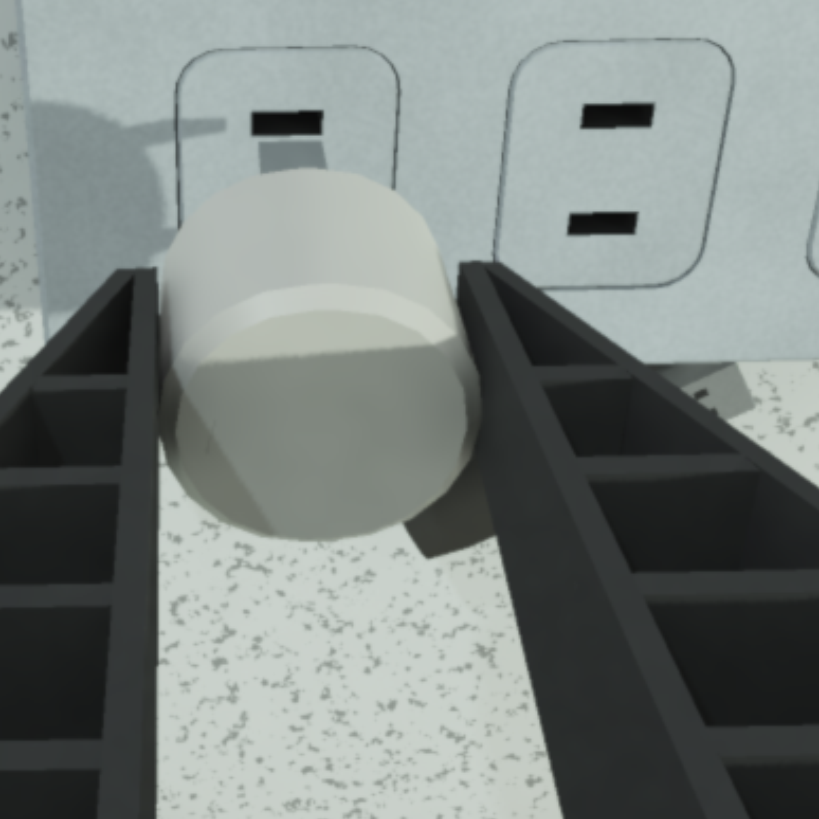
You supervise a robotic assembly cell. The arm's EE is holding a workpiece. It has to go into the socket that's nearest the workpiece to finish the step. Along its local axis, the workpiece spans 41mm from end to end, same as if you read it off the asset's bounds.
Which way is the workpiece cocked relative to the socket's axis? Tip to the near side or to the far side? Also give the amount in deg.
0°
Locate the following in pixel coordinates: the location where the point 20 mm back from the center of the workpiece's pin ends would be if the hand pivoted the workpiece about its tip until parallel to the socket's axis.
[302, 300]
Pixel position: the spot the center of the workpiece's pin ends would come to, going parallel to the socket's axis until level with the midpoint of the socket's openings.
[282, 163]
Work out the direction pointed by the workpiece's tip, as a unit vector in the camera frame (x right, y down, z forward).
[-0.01, -0.54, 0.84]
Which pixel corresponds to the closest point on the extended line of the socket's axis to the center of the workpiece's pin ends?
[292, 219]
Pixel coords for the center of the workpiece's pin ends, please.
[288, 204]
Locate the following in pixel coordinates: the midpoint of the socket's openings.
[286, 178]
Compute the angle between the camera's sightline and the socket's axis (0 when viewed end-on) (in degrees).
25
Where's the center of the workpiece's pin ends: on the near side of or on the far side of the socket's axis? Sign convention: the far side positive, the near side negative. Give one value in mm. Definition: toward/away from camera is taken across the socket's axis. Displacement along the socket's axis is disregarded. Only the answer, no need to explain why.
-1.8
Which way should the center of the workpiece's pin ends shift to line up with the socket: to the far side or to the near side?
far side
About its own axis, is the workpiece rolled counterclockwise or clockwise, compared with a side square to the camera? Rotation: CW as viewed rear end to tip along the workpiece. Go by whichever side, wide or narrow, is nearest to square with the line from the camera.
clockwise
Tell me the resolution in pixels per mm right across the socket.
9.3
